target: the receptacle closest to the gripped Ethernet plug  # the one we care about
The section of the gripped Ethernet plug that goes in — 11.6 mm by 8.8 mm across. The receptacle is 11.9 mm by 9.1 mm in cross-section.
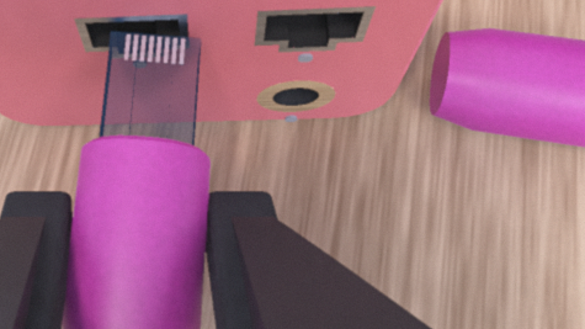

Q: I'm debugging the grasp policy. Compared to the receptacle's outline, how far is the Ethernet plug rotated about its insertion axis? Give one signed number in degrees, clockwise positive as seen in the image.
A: 5.4°

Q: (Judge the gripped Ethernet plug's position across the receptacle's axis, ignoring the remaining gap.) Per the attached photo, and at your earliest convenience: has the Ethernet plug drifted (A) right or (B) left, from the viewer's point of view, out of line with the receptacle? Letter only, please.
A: A

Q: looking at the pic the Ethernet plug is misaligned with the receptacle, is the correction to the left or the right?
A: to the left

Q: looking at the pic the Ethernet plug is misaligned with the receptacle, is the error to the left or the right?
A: to the right

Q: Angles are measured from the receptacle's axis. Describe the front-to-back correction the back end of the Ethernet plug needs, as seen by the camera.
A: Leaning toward the camera

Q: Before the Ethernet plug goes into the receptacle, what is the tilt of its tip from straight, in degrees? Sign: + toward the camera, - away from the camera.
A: +2.5°

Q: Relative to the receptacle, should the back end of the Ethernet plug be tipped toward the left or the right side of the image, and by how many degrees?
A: Toward the right side, 4.7 degrees

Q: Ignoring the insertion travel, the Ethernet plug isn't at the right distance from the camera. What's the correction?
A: Bring it closer to the camera.

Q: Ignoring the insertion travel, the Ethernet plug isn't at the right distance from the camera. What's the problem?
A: It's too far from the camera.

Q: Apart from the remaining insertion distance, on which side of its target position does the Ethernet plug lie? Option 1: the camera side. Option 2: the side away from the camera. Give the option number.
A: 2
